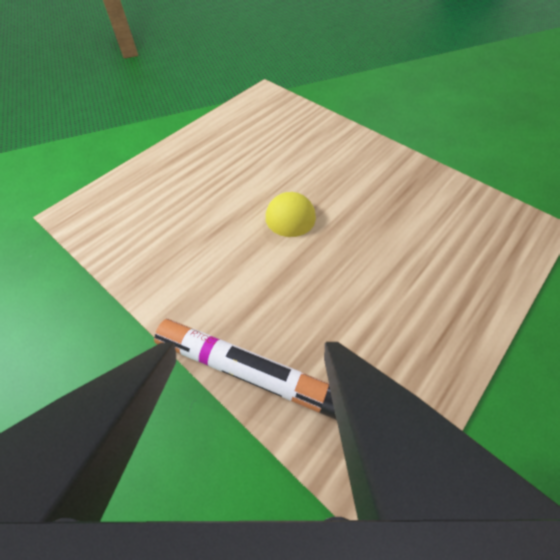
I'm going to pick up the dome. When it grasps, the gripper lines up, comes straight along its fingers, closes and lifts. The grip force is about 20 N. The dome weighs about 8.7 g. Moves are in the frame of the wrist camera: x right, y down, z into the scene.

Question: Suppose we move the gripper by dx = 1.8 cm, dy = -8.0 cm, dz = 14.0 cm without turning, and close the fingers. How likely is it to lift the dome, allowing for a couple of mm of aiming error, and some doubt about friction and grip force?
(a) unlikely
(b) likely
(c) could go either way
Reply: c
